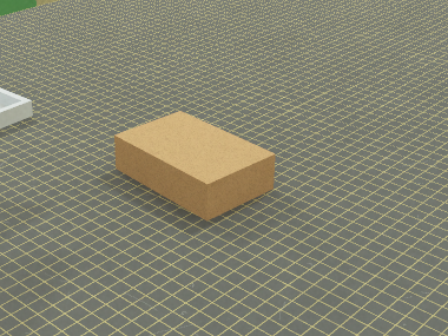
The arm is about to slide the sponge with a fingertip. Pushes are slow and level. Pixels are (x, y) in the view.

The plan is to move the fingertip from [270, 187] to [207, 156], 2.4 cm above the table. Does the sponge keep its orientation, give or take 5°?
Yes.
